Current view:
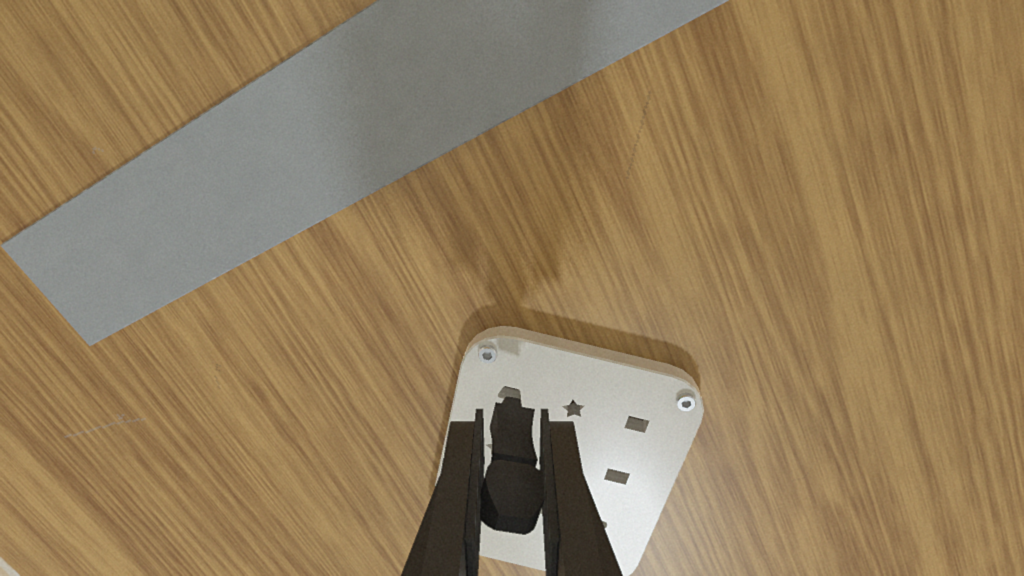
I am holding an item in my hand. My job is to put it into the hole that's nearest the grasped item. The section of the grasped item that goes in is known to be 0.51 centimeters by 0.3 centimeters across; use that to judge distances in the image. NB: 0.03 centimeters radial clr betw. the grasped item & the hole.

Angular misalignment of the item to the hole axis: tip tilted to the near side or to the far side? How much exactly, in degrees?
Near side, 1°
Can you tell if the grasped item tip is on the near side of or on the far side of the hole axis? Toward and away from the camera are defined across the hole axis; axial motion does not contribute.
Near side
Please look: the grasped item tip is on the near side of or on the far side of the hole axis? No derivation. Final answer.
Near side
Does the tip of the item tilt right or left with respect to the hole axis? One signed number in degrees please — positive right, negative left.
-6
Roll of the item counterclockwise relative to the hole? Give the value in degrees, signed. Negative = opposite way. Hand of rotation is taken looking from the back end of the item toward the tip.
0
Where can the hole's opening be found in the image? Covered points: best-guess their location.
(510, 393)
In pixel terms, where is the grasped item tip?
(512, 402)
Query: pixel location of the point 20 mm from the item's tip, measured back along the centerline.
(512, 467)
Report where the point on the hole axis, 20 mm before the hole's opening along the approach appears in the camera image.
(500, 450)
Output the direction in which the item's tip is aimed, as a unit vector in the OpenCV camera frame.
[0.00, -0.44, 0.90]
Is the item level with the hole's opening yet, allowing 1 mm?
No
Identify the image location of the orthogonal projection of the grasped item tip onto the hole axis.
(506, 415)
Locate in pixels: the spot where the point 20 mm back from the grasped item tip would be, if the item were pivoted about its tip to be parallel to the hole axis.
(501, 464)
